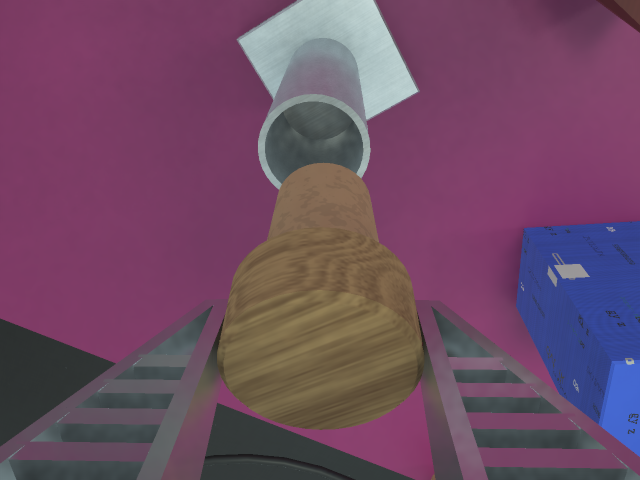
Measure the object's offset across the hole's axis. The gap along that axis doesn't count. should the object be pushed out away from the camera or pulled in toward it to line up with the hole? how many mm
pulled in toward the camera, 6 mm
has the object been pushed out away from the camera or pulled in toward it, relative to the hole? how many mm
pushed out away from the camera, 6 mm
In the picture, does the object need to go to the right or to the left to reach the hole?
It needs to go to the left.
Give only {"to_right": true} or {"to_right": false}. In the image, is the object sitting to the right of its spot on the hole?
{"to_right": true}
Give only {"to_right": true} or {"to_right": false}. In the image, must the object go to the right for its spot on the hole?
{"to_right": false}
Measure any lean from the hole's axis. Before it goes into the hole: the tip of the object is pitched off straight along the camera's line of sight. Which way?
Toward the lens
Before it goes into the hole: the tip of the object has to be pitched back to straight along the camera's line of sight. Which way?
Away from the lens
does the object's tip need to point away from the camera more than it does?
yes
